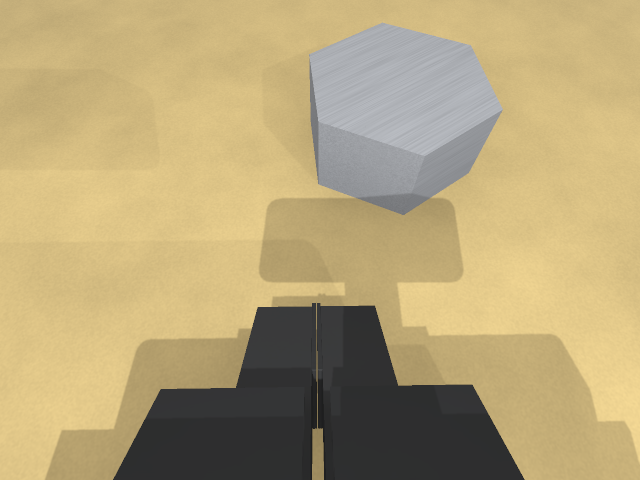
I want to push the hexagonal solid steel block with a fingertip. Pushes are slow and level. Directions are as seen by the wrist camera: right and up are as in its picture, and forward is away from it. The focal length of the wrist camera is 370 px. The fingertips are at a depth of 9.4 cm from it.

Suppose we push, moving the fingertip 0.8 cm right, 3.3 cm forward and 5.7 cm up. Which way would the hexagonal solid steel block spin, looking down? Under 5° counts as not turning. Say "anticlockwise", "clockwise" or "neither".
clockwise

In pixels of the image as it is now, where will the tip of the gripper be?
(342, 139)

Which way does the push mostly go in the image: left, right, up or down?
up

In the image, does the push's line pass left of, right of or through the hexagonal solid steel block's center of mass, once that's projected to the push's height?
Left of it

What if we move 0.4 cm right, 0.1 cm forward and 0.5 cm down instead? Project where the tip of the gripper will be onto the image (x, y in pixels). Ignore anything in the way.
(333, 347)
